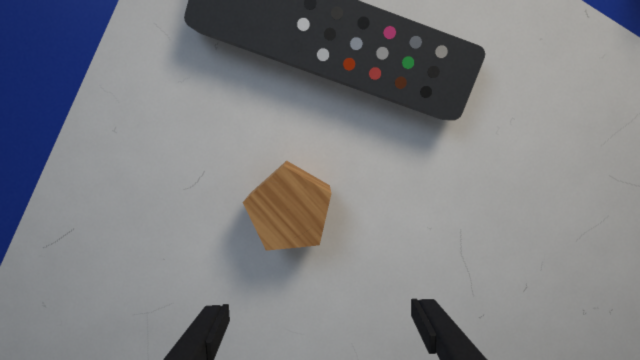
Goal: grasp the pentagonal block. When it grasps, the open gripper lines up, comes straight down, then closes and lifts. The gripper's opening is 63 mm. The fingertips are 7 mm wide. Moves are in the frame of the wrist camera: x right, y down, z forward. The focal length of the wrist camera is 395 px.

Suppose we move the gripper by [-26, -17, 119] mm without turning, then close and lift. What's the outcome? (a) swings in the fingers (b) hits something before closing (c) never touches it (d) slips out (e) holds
e
